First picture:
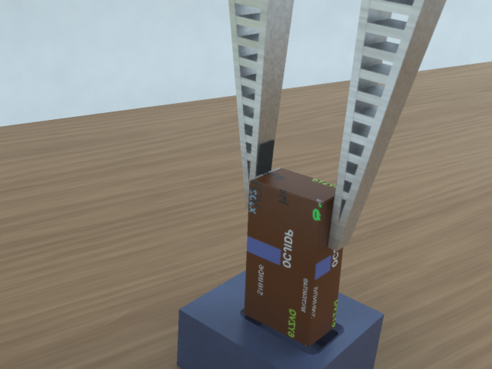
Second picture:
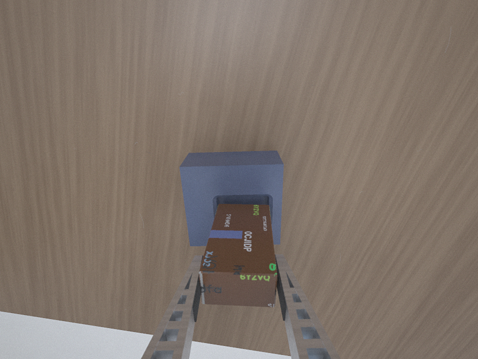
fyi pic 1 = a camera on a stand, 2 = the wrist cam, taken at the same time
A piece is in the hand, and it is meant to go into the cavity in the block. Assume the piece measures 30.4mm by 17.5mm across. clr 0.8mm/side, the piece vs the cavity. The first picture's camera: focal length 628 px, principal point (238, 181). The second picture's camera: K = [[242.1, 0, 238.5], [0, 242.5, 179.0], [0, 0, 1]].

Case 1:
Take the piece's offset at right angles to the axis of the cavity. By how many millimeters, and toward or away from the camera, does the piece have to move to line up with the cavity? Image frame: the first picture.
2.3 mm away from the camera.
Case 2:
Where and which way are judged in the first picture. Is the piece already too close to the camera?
Yes
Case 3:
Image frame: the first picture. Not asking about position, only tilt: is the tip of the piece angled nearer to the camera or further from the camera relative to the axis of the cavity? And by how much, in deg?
nearer, 2°
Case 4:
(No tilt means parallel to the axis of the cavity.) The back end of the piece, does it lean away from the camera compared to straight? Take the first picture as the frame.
Yes
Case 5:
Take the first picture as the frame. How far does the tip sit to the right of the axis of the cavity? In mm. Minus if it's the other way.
-1.0
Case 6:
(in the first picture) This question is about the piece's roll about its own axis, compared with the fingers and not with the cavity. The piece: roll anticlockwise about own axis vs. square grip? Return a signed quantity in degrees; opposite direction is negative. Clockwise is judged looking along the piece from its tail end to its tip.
0
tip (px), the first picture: (288, 320)
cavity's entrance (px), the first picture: (291, 320)
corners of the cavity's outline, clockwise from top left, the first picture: (243, 313), (273, 293), (340, 328), (312, 352)
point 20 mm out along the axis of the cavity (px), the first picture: (297, 276)
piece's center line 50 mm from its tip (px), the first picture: (297, 198)
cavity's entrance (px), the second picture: (243, 211)
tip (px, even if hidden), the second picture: (243, 216)
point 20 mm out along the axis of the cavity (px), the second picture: (243, 231)
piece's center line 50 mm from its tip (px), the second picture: (238, 280)
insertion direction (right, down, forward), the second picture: [0.01, -0.39, 0.92]
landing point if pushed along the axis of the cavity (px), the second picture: (243, 215)
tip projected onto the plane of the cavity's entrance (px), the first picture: (288, 324)
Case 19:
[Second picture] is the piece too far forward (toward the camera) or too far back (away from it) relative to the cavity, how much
too far back, 2.5 mm
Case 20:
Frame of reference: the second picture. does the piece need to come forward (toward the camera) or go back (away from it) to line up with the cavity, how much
forward, 2.5 mm
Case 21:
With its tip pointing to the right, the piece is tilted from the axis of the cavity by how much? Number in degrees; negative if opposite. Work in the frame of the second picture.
3
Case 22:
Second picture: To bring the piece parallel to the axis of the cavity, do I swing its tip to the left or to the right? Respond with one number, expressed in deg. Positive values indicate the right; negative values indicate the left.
-3
